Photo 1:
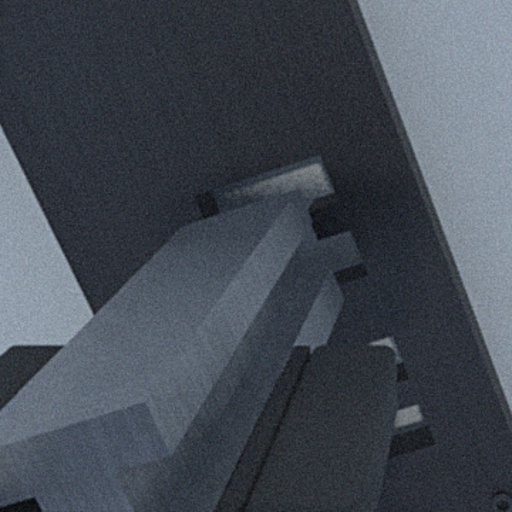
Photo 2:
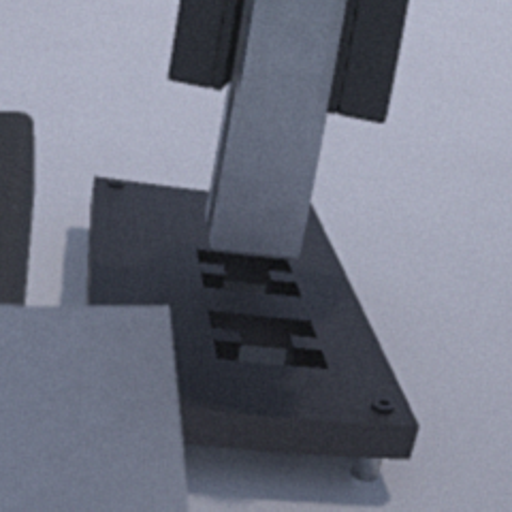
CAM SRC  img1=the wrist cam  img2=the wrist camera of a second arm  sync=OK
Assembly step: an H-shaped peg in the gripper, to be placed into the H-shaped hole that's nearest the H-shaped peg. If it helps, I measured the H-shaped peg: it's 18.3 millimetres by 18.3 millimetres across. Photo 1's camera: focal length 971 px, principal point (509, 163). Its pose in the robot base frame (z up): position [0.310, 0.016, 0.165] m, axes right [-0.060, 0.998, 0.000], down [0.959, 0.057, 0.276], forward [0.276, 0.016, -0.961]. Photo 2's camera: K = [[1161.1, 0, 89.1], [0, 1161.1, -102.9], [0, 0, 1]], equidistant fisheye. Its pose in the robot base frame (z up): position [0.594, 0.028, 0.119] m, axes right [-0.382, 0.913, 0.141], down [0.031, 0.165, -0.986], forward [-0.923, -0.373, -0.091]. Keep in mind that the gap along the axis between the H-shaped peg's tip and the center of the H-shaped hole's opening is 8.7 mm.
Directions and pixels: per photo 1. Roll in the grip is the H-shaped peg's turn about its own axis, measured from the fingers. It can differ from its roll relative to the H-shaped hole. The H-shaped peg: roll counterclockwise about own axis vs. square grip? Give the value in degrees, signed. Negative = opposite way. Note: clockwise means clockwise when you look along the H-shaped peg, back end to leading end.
18
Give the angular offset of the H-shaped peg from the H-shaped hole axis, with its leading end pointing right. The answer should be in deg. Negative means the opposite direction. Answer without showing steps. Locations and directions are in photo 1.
0
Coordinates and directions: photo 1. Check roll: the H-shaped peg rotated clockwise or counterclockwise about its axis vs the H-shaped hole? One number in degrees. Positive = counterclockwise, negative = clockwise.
0
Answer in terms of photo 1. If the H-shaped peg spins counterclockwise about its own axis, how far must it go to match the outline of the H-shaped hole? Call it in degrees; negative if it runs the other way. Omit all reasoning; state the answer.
0
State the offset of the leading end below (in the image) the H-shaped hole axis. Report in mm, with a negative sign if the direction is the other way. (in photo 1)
1.0
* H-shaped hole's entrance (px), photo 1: (281, 236)
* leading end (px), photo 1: (264, 263)
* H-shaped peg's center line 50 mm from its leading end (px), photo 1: (138, 450)
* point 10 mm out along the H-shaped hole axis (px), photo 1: (266, 260)
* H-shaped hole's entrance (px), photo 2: (247, 272)
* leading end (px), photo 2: (250, 236)
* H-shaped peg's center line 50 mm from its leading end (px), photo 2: (291, 7)
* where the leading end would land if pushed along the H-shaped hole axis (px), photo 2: (243, 273)
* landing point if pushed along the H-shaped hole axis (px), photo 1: (277, 242)
